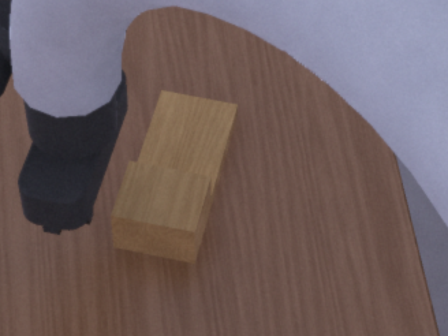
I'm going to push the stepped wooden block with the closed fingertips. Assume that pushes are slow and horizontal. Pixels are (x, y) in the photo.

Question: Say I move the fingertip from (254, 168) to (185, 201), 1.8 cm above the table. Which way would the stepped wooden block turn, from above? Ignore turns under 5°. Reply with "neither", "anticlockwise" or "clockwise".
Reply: clockwise

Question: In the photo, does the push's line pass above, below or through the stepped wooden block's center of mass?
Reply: Below it

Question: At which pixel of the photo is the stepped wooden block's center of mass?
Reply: (171, 185)
